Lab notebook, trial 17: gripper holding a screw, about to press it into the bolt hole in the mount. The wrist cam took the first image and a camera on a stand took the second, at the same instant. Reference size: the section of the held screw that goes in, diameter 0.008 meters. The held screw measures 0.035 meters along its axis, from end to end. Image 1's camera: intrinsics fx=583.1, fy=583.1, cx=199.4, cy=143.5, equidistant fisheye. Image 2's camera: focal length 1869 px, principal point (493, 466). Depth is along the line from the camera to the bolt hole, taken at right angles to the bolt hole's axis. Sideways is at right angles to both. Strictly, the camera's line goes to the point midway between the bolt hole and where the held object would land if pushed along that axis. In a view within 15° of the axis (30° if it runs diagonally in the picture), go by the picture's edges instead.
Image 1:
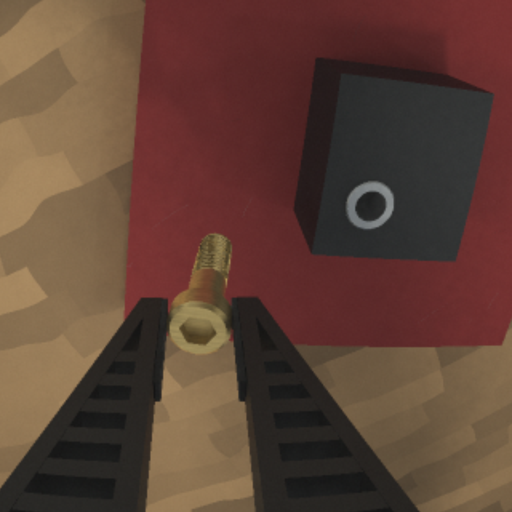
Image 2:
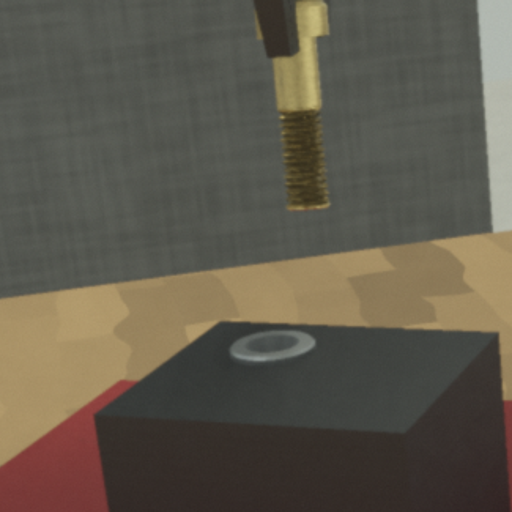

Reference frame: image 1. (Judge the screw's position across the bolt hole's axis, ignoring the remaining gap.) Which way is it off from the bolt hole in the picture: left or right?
Left
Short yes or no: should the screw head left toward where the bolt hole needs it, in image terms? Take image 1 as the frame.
No
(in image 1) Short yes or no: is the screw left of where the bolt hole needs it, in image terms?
Yes
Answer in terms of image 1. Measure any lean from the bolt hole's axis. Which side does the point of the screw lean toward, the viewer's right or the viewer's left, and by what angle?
The viewer's right, 7°
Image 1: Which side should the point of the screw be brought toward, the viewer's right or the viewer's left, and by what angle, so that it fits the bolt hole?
The viewer's left, 7°
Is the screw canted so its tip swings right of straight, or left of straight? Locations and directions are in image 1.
Right
